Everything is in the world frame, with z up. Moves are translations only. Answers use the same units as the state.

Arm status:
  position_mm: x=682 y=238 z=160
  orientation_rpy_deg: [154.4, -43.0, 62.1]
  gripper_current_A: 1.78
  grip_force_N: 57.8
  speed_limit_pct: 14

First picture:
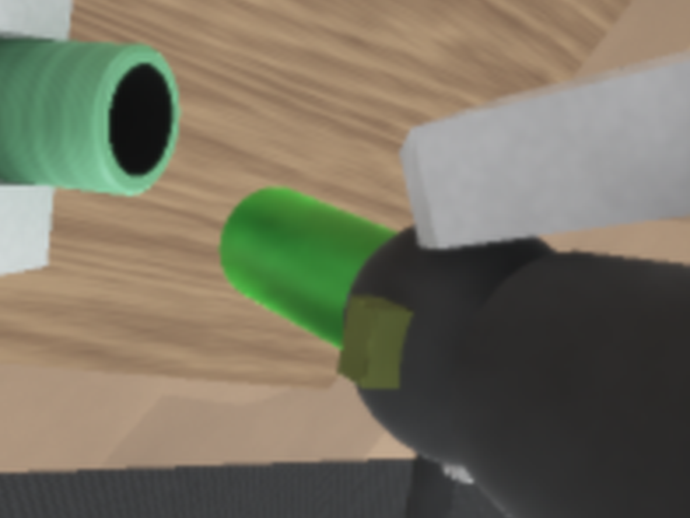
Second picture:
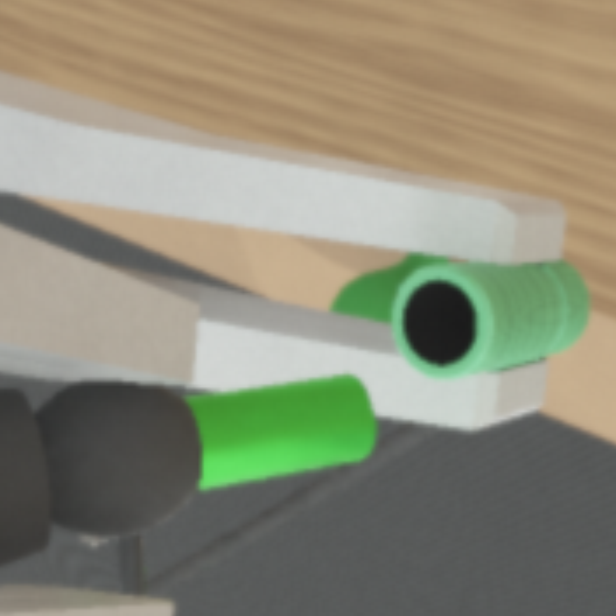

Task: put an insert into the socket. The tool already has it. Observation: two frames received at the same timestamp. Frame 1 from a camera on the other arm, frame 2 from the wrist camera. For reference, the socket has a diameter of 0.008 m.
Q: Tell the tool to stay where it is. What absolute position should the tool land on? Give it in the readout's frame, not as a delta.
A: x=682 y=238 z=160
